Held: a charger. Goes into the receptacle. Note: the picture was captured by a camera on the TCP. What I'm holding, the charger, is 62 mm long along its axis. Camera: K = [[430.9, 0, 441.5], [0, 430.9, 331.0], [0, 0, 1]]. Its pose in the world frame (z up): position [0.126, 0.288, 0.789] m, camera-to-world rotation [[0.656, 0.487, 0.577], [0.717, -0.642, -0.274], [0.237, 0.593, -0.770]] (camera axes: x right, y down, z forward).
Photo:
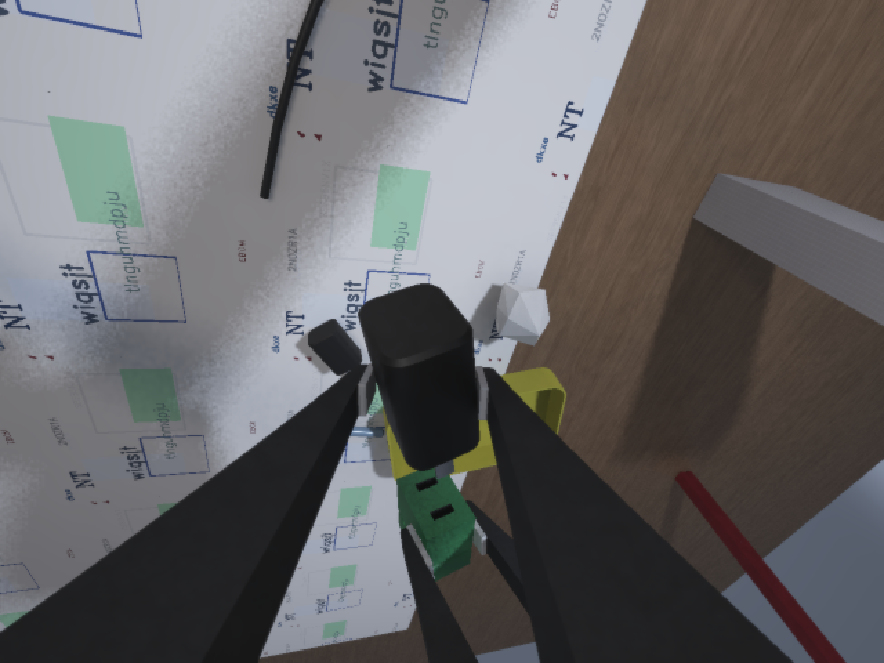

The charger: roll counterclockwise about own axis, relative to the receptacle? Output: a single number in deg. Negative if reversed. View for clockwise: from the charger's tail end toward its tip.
-3
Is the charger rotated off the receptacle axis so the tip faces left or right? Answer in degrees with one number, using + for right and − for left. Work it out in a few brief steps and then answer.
Tip at (437, 459)
50 mm back along its center line: (418, 353)
If it were straight, that would be at (441, 340)
The difference has a component of 22.3 px left
At about 3.68 px/mm, that's 22.3 / 3.68 = 6.1 mm
Its tail end leans asin(6.1 / 50) = 7° that way, so its tip points right
=> 7
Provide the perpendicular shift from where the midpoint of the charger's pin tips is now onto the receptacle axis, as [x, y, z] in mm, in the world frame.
[-1.0, -0.9, 1.9]
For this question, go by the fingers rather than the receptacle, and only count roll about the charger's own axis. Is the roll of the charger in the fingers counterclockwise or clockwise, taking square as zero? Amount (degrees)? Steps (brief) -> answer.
Across its tip, its midline runs from (429, 463) to (446, 455)
Square in the fingers, that would run from (428, 460) to (447, 459)
So it's rolled about 24° counterclockwise
=> counterclockwise, 24°
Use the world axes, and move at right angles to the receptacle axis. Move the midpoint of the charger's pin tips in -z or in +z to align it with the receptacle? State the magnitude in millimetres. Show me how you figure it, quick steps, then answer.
Move right ≈ -0.8 mm, along [0.67, 0.70, 0.25]
Move away from the camera ≈ -2.1 mm, along [0.21, 0.15, -0.97]
z: -0.8 × 0.25 + -2.1 × -0.97 = 1.8 mm
=> +z, 1.8 mm
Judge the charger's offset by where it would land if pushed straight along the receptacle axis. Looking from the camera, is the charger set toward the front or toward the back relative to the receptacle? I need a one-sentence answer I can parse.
It is set toward the back.
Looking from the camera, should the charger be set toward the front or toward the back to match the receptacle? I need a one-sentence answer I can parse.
It should be set toward the front.
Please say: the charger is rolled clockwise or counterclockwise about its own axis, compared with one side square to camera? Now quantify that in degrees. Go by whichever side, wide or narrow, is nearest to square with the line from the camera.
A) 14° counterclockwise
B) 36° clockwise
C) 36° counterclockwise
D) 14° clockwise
A
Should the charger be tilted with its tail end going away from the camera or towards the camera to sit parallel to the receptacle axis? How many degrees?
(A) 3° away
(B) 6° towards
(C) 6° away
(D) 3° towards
C
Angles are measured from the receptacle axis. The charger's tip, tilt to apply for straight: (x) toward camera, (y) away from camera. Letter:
x
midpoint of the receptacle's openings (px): (434, 497)
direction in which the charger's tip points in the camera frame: [0.10, 0.76, 0.64]
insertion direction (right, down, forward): [-0.03, 0.83, 0.56]
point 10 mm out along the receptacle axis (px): (434, 480)
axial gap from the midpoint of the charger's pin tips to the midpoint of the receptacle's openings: 18.2 mm
